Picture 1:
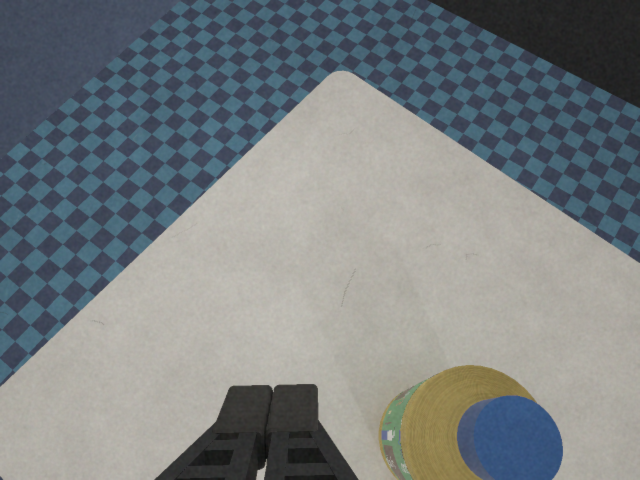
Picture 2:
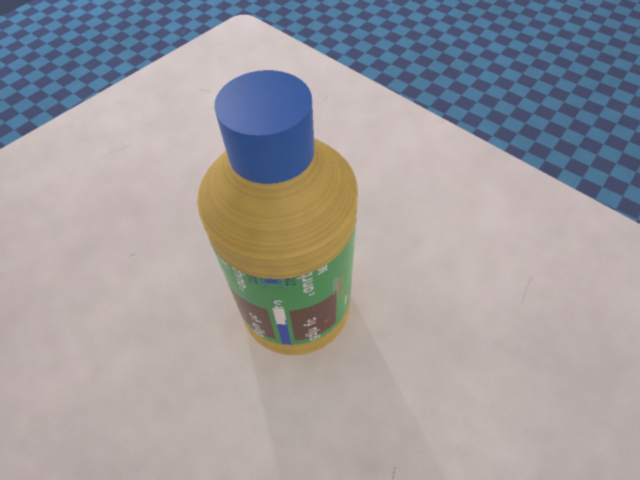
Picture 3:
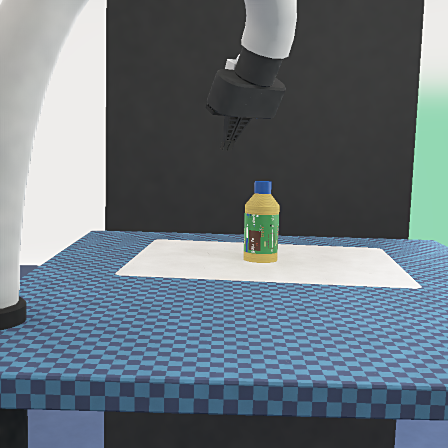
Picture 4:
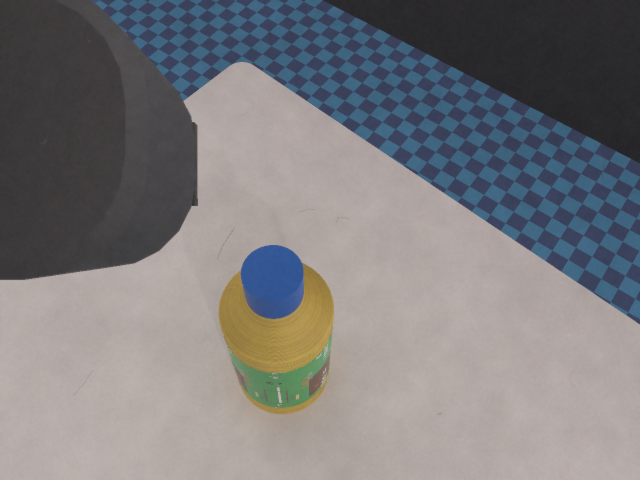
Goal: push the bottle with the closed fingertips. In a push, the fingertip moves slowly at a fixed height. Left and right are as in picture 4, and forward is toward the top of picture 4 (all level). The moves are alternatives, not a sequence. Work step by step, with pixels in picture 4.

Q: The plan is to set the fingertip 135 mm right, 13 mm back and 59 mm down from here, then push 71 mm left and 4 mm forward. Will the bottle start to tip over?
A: Center of mass: (279, 336)
Path: (410, 287) to (253, 277)
The push is 126 mm up, and the edge of the base is 29 mm past the center of mass.
Tipping takes table friction over about 0.2, and most tables have more.
Answer: Yes

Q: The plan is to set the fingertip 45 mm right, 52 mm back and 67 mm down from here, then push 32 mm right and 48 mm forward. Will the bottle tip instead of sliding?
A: Center of mass: (279, 336)
Path: (204, 375) to (281, 275)
The push is 118 mm up, and the edge of the base is 29 mm past the center of mass.
Tipping takes table friction over about 0.2, and most tables have more.
Answer: Yes
